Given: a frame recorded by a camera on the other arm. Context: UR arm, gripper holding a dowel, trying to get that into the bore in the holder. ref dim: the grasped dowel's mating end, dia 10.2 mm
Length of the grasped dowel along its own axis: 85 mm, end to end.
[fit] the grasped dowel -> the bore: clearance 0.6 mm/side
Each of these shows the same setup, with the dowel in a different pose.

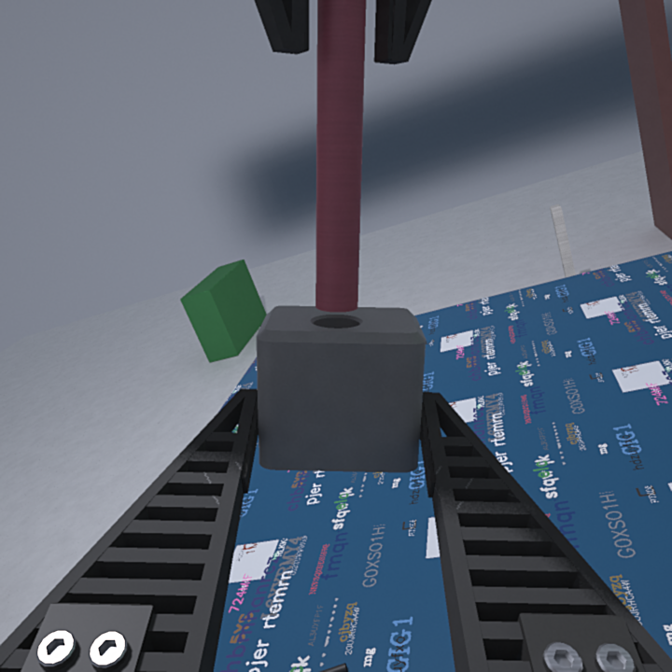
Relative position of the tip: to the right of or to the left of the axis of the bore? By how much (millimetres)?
0.0 mm
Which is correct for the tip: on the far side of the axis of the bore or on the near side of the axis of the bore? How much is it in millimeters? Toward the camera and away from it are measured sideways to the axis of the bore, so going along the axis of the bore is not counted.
0.0 mm
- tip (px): (336, 307)
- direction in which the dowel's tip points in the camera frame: [-0.02, 0.96, 0.29]
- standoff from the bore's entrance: 3.5 mm

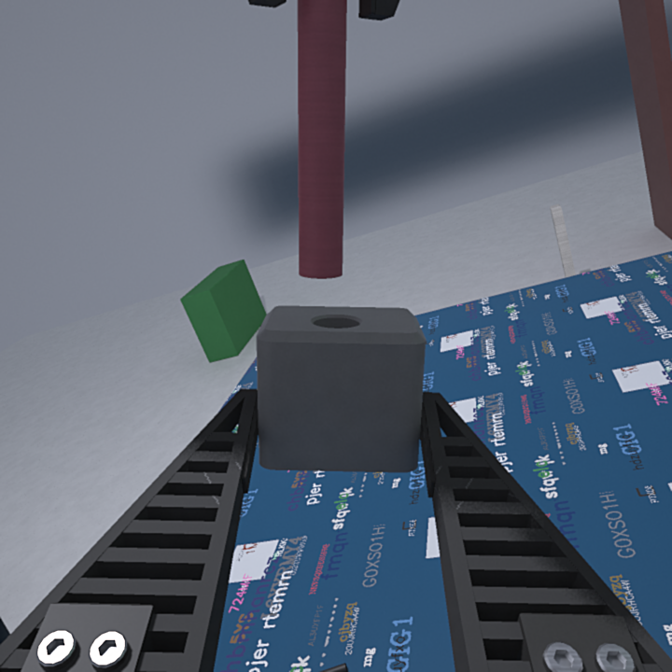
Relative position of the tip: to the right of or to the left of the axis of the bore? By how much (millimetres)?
3.9 mm left
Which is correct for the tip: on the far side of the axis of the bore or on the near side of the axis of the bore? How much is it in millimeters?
1.8 mm to the near side
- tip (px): (320, 274)
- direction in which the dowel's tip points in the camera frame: [-0.01, 0.95, 0.30]
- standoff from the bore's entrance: 11.8 mm

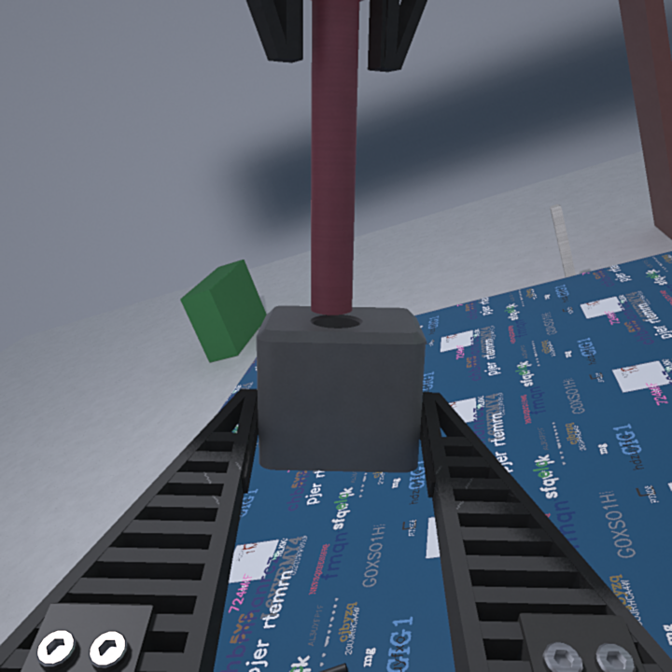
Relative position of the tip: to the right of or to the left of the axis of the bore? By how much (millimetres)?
1.3 mm left
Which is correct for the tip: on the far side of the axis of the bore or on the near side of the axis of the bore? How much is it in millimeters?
2.5 mm to the far side
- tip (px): (331, 309)
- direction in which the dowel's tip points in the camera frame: [-0.02, 0.96, 0.29]
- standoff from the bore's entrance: 2.2 mm

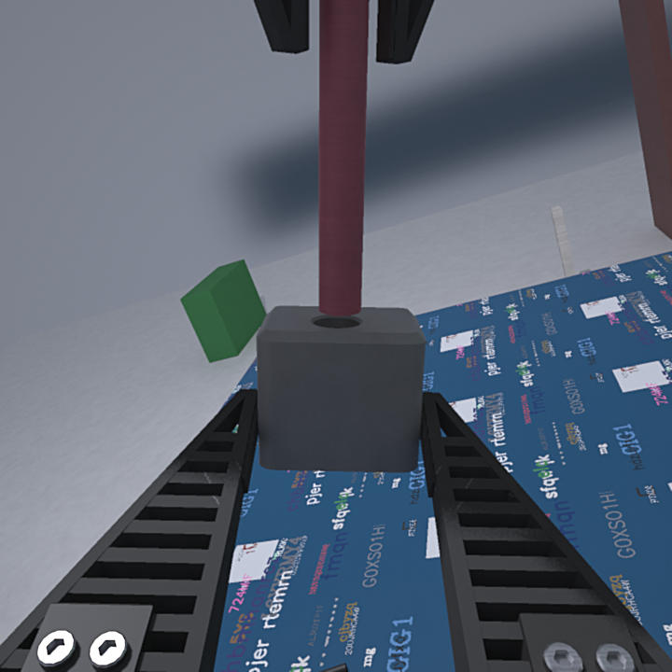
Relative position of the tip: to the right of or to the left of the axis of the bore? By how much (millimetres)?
0.8 mm right
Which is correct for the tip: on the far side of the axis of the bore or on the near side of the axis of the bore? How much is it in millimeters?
1.4 mm to the near side
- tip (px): (339, 309)
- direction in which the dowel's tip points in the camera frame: [-0.01, 0.95, 0.32]
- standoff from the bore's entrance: 3.2 mm

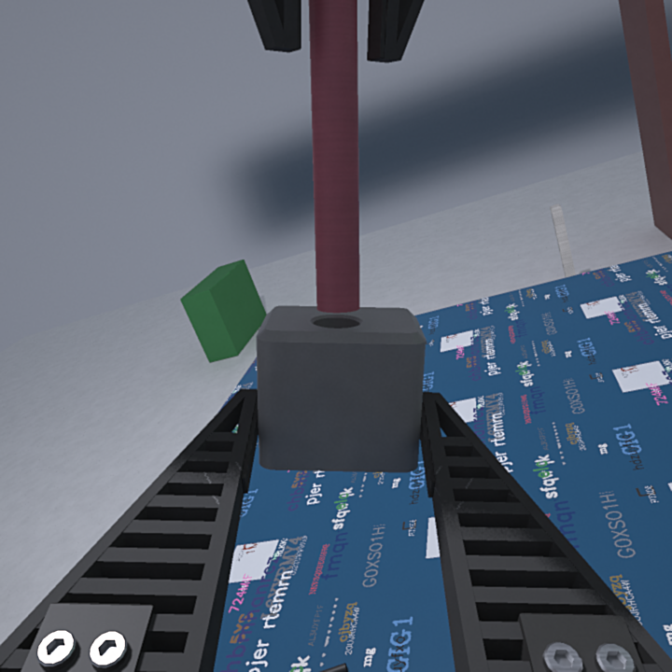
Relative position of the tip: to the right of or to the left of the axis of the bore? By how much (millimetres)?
0.4 mm right
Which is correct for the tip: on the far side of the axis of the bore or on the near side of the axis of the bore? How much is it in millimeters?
2.7 mm to the near side
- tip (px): (338, 308)
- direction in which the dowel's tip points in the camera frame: [0.02, 0.97, 0.24]
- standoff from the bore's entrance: 3.8 mm
